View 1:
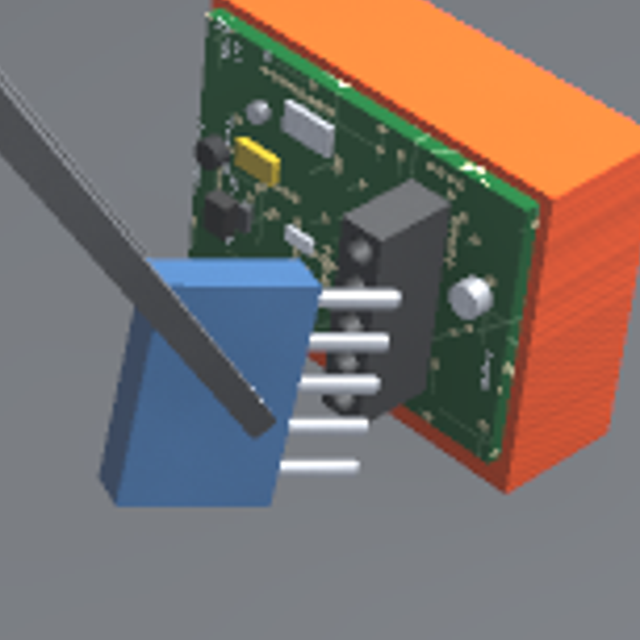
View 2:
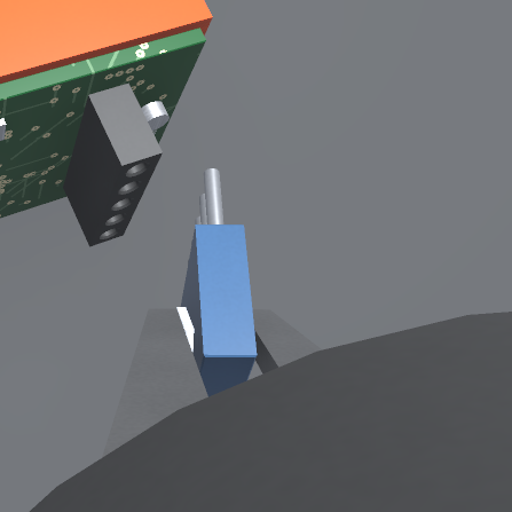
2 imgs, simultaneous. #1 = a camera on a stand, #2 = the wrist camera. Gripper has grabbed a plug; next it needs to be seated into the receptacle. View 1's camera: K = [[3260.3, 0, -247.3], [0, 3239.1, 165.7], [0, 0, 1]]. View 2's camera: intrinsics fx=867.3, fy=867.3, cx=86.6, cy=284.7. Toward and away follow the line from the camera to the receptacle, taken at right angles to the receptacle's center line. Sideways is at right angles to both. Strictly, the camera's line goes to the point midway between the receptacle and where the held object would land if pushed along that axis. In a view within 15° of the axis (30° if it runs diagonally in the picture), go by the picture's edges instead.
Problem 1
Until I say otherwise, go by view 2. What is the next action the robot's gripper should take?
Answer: Tilt the plug's rear end 19° right and 21° away from the camera, pivoting on its leading end. Twist it 7° clockwise, as seen from its rear end. Shift the plug 13.9 mm left and 4.4 mm toward the camera. Then slide it straight in.
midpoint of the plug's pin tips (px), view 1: [373, 384]
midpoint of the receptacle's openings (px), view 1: [350, 324]
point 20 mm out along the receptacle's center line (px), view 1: [264, 371]
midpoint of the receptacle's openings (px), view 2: [122, 204]
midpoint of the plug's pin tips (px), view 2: [202, 220]
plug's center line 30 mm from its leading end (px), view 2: [211, 344]
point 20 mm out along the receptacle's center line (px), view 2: [161, 286]
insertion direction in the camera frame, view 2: [-0.39, -0.88, 0.26]
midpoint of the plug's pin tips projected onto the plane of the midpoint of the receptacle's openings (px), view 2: [183, 181]
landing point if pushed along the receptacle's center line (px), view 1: [415, 361]
